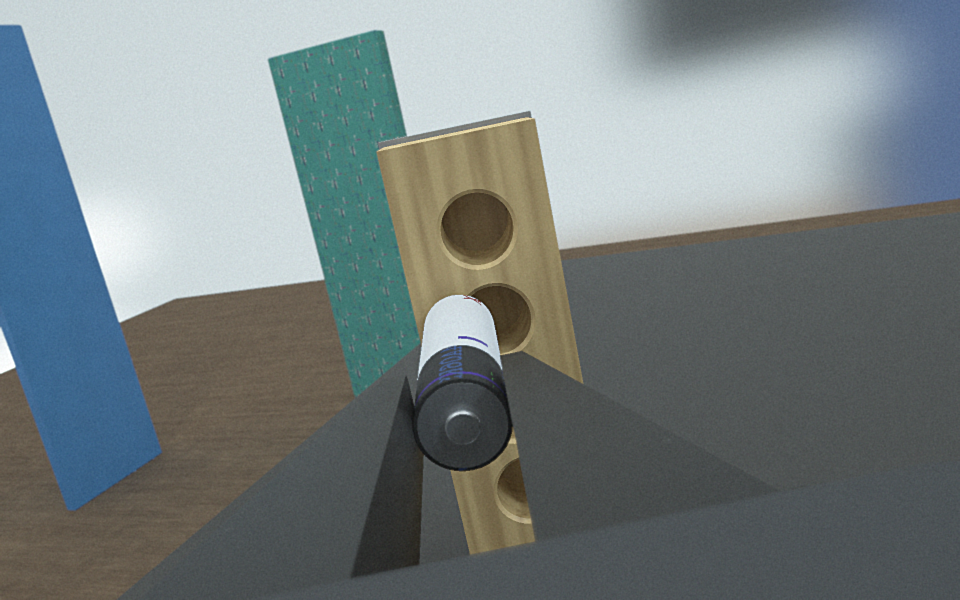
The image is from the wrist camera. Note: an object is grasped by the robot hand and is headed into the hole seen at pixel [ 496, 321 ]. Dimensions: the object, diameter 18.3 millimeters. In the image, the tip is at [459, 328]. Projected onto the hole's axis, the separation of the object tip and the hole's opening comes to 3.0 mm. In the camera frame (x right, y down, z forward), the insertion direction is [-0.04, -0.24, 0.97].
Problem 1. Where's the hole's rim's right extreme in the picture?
[531, 317]
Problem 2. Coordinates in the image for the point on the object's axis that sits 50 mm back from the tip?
[461, 396]
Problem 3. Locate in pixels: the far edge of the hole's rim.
[500, 355]
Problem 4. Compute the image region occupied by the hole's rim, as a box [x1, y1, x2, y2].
[460, 286, 531, 355]
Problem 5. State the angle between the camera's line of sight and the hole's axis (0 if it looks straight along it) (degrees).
16 deg
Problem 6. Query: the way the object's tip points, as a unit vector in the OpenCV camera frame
[-0.04, -0.24, 0.97]
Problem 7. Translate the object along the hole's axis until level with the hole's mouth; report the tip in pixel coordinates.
[459, 325]
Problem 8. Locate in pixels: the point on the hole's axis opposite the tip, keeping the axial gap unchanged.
[496, 324]
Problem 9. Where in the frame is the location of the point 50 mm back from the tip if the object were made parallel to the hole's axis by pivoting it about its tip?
[461, 396]
